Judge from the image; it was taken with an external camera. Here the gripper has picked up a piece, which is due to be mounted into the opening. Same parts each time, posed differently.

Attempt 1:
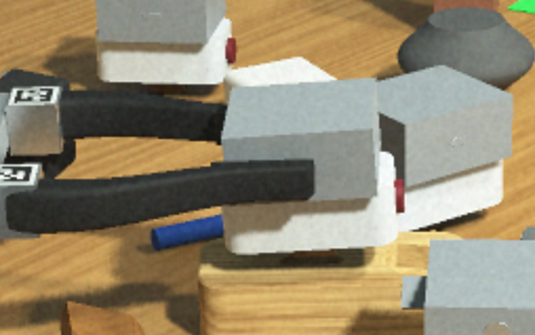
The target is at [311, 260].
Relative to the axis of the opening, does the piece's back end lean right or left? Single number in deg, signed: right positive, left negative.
-4

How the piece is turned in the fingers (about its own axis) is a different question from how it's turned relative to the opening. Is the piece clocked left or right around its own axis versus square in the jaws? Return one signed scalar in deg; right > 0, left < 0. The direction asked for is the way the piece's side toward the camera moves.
-4

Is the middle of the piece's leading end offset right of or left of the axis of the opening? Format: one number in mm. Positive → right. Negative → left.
1.0

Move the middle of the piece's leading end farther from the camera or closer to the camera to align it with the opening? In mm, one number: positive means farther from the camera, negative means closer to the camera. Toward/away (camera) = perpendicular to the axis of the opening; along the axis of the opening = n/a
1.5

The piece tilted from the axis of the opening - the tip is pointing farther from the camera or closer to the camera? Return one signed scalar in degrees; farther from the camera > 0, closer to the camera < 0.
3
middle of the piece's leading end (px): [314, 253]
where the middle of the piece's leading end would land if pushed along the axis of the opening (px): [314, 262]

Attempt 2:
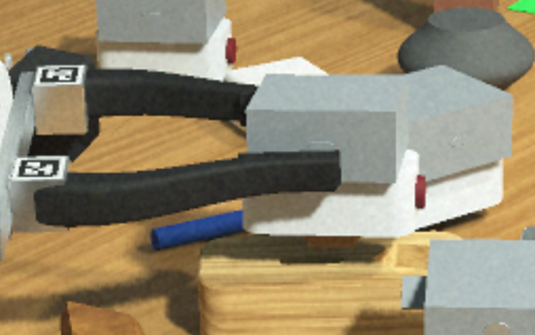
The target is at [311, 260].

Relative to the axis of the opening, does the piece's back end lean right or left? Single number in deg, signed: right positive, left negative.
0

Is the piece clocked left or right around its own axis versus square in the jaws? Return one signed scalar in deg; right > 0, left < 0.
-8

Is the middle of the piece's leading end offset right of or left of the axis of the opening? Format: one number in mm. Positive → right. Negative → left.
6.5

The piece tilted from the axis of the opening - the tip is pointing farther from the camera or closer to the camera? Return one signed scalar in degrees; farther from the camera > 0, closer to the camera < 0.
-4
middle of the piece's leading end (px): [331, 245]
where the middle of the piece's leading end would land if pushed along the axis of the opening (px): [332, 259]

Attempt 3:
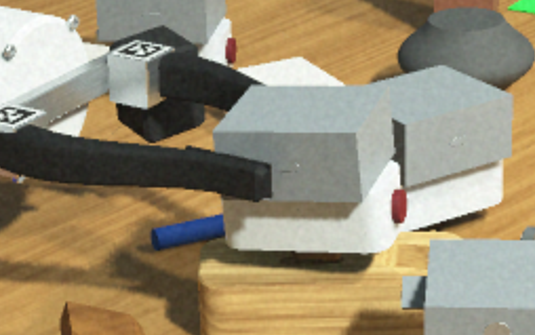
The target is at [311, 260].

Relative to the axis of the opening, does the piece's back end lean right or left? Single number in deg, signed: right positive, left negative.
-4

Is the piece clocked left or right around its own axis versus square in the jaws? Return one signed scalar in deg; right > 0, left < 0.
15

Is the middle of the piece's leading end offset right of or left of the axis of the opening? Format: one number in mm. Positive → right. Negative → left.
1.9

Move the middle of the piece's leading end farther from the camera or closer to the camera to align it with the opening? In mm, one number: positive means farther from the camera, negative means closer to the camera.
1.0

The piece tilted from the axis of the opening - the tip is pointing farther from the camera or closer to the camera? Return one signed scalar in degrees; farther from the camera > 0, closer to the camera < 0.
0
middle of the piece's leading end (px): [317, 256]
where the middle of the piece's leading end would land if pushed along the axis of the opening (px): [317, 261]

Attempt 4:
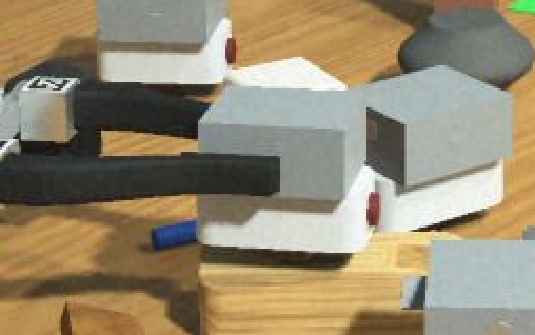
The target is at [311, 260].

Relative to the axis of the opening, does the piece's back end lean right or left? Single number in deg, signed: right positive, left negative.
1

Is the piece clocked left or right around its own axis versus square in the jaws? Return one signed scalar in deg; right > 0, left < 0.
0

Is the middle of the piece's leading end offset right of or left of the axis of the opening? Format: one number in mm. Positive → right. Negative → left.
-8.1

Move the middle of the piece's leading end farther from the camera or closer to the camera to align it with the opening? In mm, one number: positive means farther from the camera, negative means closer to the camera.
-0.7

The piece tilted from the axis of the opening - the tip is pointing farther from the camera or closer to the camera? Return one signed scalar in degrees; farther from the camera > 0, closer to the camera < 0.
-3
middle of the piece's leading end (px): [285, 257]
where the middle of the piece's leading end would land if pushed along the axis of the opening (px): [285, 260]

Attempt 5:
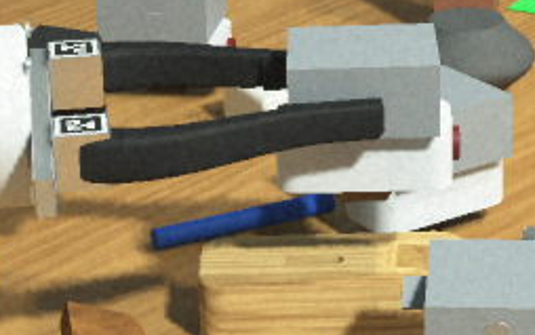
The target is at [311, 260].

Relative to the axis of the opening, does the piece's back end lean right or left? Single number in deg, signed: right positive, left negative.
0

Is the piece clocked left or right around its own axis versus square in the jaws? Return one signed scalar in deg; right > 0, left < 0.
-8

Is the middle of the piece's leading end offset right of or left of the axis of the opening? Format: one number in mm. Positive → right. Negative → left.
16.9

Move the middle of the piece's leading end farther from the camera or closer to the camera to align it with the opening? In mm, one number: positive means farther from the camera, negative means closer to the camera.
0.9

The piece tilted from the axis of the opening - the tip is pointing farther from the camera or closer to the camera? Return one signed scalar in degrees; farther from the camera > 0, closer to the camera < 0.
0
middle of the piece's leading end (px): [363, 198]
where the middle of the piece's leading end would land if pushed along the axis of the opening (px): [364, 260]

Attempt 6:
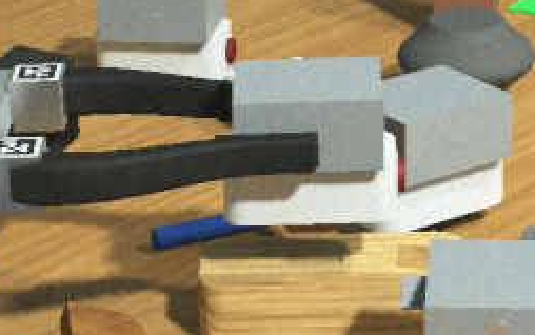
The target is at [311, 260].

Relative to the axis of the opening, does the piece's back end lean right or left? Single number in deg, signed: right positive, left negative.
0

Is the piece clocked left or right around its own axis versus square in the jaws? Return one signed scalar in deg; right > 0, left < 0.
0

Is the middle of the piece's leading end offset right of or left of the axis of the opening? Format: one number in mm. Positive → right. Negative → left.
0.0

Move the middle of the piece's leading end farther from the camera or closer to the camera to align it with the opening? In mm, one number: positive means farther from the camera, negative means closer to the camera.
0.0

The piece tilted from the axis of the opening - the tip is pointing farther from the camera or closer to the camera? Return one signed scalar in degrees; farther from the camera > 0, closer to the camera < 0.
0
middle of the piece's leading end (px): [310, 230]
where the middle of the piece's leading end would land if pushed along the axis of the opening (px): [311, 260]

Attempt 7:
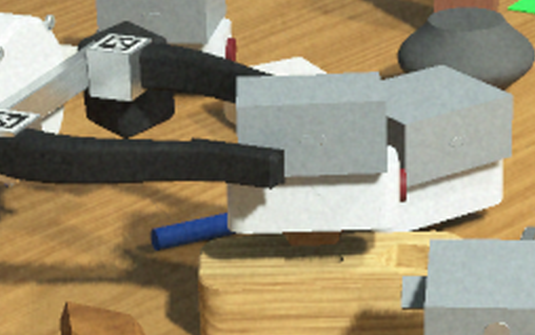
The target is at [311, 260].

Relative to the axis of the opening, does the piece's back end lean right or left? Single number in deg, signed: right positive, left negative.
0

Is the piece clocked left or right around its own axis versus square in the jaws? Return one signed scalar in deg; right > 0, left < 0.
25

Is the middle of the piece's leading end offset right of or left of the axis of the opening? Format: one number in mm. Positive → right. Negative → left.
0.8

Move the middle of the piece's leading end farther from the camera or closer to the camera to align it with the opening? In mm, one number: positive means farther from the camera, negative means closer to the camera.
-2.6

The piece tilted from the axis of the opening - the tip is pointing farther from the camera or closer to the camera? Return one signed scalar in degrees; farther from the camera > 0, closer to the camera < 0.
-7
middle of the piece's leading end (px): [313, 243]
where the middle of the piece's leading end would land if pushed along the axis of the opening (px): [313, 256]

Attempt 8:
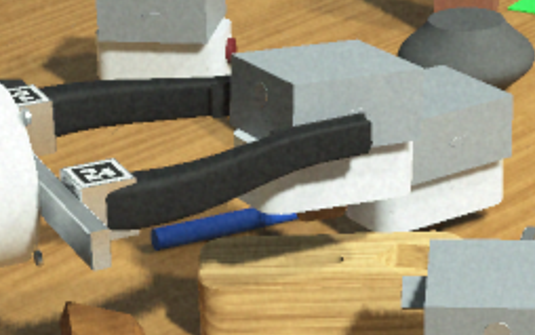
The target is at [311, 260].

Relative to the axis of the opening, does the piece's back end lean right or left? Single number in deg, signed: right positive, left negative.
3

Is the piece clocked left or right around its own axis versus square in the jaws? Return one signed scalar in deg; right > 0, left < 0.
4

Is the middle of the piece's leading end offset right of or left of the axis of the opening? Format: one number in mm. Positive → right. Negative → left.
3.3

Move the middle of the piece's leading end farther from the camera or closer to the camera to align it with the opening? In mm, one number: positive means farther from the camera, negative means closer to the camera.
3.4

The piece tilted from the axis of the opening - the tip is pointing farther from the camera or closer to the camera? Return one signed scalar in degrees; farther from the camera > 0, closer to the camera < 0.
-5
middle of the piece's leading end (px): [320, 217]
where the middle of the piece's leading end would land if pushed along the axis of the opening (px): [321, 264]
